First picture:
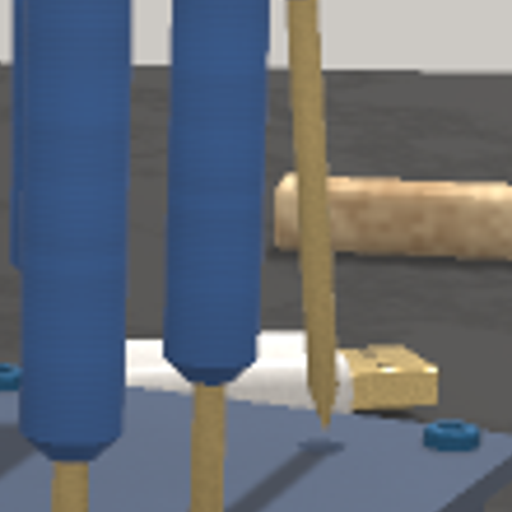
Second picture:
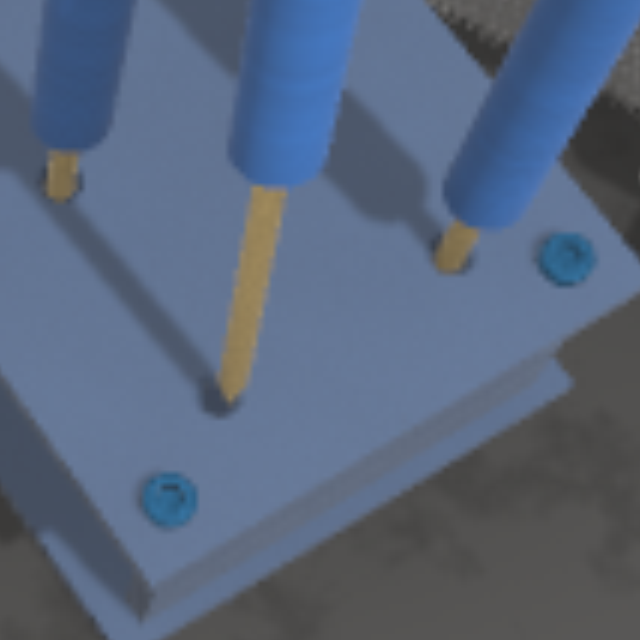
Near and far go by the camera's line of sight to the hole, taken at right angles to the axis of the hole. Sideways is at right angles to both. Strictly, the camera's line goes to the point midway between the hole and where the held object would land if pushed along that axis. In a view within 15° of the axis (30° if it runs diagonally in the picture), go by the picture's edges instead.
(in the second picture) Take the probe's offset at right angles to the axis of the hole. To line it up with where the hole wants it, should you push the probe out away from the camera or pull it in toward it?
Push out
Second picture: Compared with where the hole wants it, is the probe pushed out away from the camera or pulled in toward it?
Pulled in
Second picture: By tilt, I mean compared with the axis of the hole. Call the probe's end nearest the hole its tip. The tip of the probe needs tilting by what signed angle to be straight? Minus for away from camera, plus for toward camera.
-7°
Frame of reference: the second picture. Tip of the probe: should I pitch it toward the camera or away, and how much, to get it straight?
Away, 7°
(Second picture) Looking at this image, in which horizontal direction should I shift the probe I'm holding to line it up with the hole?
To the left.
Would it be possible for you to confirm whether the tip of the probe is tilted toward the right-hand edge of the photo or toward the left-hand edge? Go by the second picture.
It is tilted toward the right-hand edge.
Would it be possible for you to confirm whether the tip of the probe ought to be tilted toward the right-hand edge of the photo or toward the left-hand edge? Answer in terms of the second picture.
It ought to be tilted toward the left-hand edge.
